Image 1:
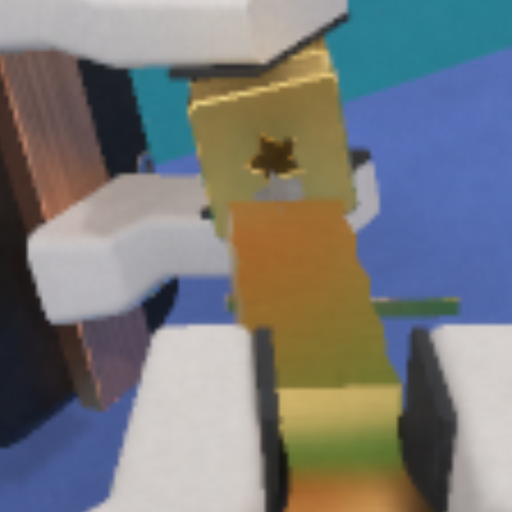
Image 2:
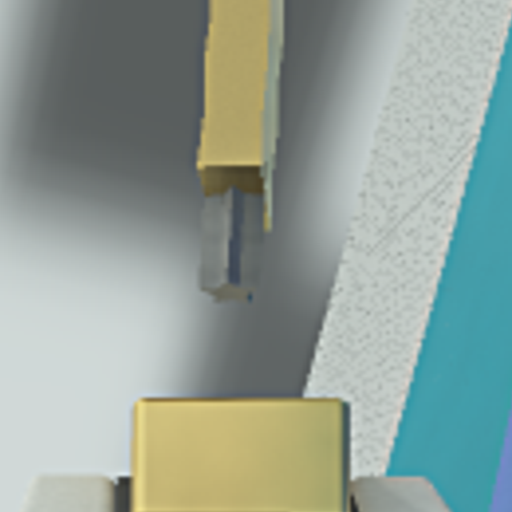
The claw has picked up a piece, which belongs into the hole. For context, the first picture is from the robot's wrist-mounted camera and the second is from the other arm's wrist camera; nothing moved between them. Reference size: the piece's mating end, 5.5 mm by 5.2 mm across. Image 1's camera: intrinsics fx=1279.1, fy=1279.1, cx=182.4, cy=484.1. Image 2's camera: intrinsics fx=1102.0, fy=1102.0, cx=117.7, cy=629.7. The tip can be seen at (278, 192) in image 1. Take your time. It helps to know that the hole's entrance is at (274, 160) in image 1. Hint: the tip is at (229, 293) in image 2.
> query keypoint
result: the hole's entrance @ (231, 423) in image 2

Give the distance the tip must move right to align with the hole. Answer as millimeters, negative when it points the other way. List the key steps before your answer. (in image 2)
Tip at (229, 293), hole at (231, 423)
Gap along the axis ≈ 11.7 mm
Pushed straight in, it lands at (229, 423)
Its miss has a component of 1.9 px left
Scale that way ≈ 11.34 px/mm
Offset = 1.9 / 11.34 = 0.2 mm
Final answer: 0.2
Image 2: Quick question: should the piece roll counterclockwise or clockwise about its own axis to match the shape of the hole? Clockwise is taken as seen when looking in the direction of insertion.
Counterclockwise
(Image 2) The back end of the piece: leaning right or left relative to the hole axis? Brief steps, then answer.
Tip at (229, 293)
20 mm back along its center line: (244, 78)
If it were straight, that would be at (230, 75)
The difference has a component of 14.2 px right
At about 11.16 px/mm, that's 14.2 / 11.16 = 1.3 mm
Its back end leans asin(1.3 / 20) = 4° that way, so its tip points left
Final answer: Right
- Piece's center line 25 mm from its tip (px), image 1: (299, 294)
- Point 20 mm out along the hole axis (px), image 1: (283, 219)
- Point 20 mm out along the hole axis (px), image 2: (231, 202)
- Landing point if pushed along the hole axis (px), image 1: (274, 159)
